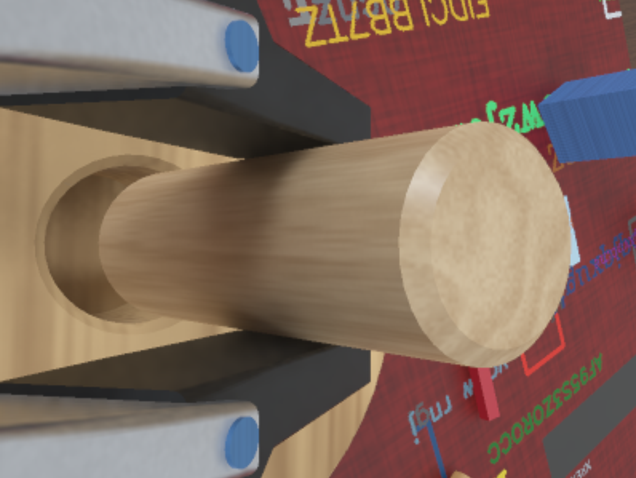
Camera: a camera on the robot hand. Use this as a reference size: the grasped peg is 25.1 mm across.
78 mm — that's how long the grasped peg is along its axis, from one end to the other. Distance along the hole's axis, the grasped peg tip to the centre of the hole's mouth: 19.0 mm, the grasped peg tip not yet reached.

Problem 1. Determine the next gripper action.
It's lined up and straight, so guide it straight in.
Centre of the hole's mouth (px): (139, 244)
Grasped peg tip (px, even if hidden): (173, 244)
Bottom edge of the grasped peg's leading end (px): (173, 304)
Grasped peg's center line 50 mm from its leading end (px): (343, 244)
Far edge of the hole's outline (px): (217, 244)
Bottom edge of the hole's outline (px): (139, 324)
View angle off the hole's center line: 21°
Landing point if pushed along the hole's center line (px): (131, 244)
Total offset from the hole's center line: 1.6 mm
